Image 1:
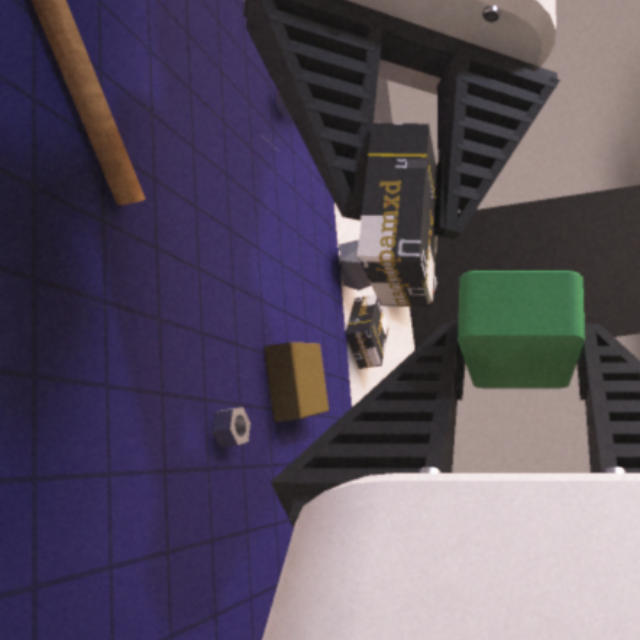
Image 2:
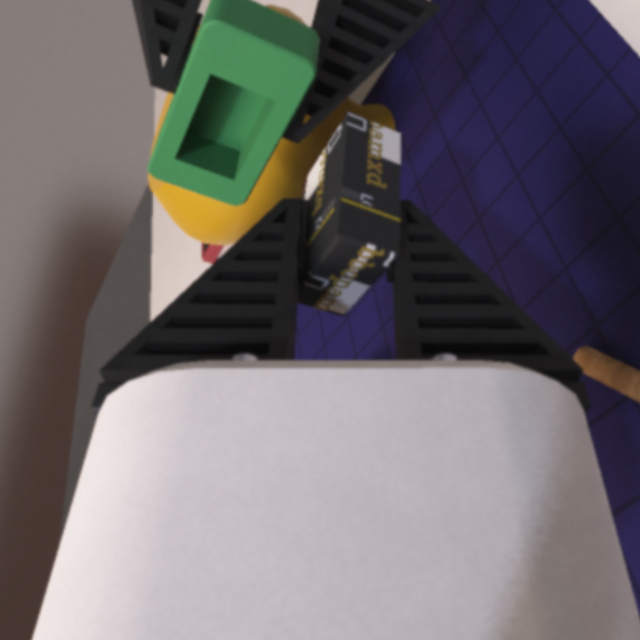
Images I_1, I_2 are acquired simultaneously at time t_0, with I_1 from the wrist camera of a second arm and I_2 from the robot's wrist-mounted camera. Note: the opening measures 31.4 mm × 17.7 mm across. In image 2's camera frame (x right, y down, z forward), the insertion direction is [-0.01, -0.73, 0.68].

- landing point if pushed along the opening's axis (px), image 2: (350, 147)
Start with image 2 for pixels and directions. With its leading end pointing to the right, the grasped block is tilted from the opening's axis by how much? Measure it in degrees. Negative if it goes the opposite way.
+2
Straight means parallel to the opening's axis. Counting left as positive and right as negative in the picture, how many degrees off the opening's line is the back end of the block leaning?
2°
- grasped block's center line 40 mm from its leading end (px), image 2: (341, 274)
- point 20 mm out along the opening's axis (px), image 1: (521, 247)
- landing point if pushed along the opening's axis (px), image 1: (397, 299)
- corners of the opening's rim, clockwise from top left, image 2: (210, 73), (276, 101), (234, 180), (174, 158)
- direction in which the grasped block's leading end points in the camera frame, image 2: [0.03, -0.77, 0.64]
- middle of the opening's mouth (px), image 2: (223, 131)
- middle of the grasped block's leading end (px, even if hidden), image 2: (350, 156)
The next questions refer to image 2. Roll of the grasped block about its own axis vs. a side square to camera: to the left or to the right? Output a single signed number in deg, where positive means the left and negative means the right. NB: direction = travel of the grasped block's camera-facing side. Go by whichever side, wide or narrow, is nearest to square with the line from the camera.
-23
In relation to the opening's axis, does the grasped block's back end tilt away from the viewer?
yes
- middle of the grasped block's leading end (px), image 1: (397, 285)
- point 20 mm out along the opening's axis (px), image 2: (211, 181)
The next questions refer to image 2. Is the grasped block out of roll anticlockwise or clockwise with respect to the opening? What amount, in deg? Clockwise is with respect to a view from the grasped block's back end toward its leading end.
anticlockwise, 1°
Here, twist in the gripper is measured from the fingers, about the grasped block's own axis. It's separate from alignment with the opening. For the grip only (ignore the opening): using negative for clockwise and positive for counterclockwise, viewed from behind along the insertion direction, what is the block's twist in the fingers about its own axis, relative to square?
-25°
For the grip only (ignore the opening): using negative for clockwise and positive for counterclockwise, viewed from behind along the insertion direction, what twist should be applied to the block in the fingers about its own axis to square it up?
25°
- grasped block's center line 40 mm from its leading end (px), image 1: (408, 160)
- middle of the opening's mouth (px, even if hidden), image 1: (521, 312)
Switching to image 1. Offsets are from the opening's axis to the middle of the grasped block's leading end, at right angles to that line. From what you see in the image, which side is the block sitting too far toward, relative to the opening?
The left
